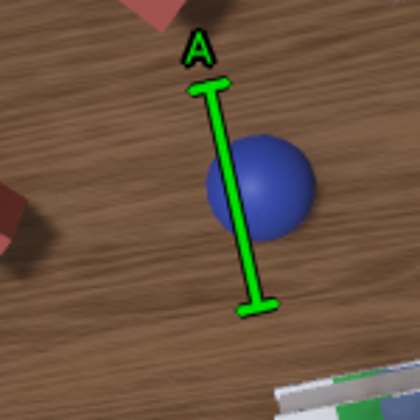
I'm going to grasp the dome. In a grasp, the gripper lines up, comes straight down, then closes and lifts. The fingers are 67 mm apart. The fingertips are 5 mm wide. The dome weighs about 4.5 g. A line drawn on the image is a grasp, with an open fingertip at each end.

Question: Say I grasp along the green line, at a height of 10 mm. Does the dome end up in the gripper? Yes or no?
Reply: No
